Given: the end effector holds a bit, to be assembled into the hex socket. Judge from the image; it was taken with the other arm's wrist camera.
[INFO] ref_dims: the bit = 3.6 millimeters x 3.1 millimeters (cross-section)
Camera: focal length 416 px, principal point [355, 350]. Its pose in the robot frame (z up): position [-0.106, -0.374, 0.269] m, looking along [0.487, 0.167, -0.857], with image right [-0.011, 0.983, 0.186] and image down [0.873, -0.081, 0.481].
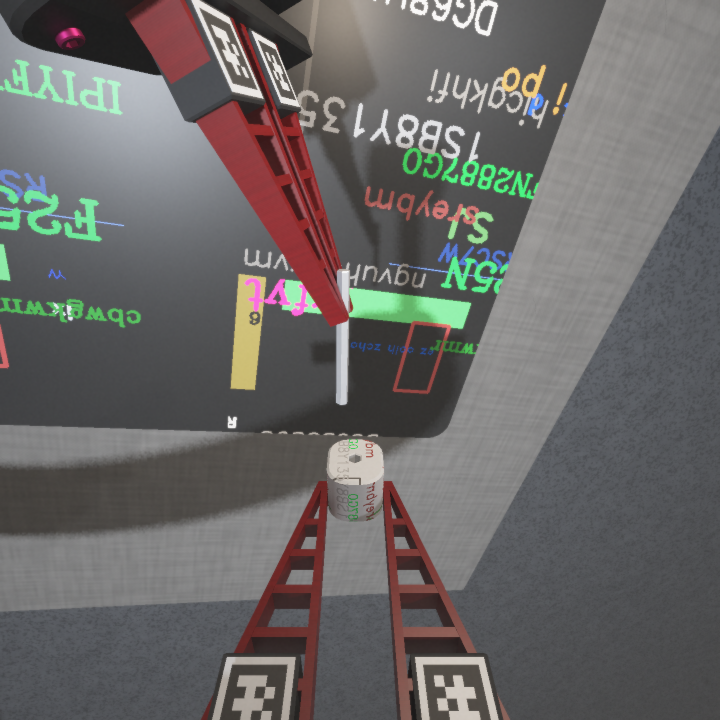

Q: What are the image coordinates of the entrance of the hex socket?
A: [354, 457]
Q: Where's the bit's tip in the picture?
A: [341, 402]
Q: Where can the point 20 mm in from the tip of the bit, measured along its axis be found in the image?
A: [342, 340]
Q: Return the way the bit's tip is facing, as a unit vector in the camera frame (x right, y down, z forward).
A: [-0.02, 0.92, 0.40]
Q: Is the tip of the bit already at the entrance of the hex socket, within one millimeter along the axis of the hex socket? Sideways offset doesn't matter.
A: No
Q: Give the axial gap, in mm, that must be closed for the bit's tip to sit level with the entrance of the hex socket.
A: 21.3 mm
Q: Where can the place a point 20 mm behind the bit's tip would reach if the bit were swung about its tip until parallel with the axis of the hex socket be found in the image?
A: [340, 341]
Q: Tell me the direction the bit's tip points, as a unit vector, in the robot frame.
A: [1.00, -0.03, 0.09]
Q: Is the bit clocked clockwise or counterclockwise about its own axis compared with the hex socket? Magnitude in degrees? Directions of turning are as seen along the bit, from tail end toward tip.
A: Hard to tell from this view: somewhere between 33 degrees clockwise and 1 degree clockwise. A closer look or another angle would help.
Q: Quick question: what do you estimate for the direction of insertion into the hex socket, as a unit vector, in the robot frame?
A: [1.00, 0.00, 0.06]
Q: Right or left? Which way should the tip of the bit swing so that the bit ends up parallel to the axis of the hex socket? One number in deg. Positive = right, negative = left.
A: 1
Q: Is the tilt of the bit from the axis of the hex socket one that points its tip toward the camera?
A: Yes
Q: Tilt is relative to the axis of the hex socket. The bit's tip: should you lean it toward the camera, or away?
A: away
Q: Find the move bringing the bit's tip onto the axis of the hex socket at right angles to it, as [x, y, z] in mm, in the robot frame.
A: [0.0, 3.8, 0.4]
